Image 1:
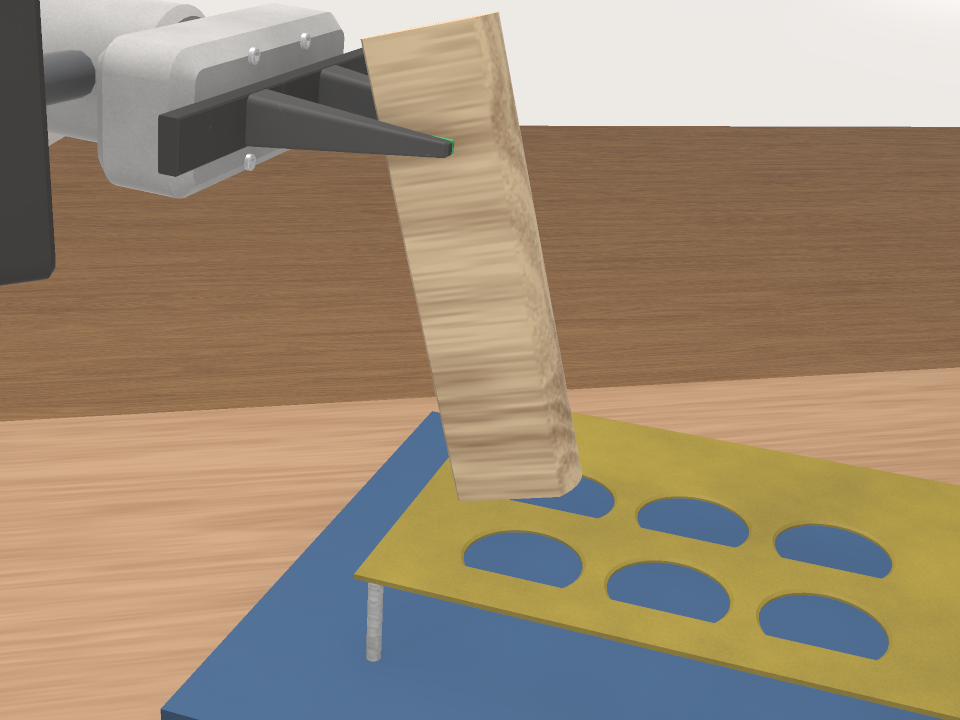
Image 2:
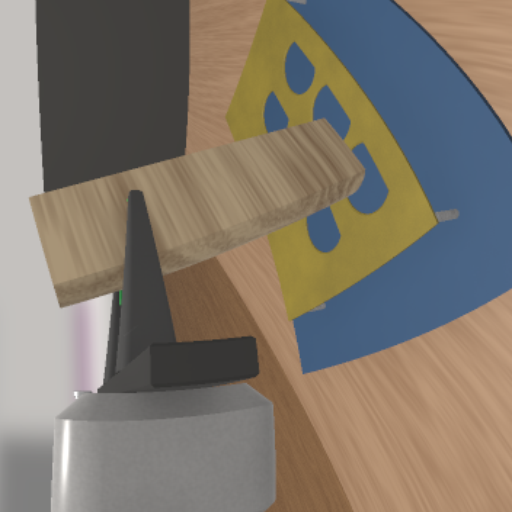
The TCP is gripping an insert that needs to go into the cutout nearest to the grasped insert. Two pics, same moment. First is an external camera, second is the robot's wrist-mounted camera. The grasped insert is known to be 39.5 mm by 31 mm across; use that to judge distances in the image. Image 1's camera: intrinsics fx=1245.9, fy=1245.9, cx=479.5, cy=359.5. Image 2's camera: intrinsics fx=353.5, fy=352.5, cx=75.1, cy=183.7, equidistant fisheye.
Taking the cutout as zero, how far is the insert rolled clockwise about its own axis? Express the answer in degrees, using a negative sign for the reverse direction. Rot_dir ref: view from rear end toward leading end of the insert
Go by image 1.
0

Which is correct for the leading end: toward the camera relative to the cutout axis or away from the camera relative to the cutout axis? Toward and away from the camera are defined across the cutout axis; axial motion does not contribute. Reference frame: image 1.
Toward

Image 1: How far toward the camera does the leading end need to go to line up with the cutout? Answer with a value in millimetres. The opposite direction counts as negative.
-16.3

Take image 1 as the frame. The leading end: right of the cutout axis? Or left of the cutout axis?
Left

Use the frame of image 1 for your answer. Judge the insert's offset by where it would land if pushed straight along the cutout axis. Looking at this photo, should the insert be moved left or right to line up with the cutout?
It should be moved right.

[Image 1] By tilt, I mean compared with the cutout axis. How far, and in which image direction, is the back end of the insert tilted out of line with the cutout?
15° to the left

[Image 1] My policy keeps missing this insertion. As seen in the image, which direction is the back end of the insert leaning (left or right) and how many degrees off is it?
Left, 15 degrees

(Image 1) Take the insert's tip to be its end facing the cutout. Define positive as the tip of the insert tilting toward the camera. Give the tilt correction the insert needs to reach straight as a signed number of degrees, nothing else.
-5

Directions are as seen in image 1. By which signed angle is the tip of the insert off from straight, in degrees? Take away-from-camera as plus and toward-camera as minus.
-5°
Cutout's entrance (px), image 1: (523, 558)
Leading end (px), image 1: (519, 483)
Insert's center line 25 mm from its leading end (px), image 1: (504, 409)
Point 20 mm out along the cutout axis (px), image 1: (527, 505)
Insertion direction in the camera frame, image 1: [-0.06, 0.92, 0.38]
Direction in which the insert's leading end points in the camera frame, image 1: [0.19, 0.94, 0.28]
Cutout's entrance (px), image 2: (364, 178)
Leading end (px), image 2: (334, 157)
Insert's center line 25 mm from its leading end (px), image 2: (301, 170)
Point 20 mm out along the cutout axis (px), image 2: (340, 178)
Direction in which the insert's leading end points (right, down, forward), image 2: [0.96, -0.26, 0.14]
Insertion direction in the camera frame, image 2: [1.00, -0.03, 0.00]
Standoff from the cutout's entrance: 36.4 mm
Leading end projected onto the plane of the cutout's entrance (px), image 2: (379, 158)
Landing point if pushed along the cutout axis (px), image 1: (511, 583)

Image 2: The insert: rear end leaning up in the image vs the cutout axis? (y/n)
No

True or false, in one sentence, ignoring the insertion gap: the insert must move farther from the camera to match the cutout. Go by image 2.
True, it must move farther from the camera.

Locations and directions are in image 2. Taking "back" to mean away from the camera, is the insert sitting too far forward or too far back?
too far forward
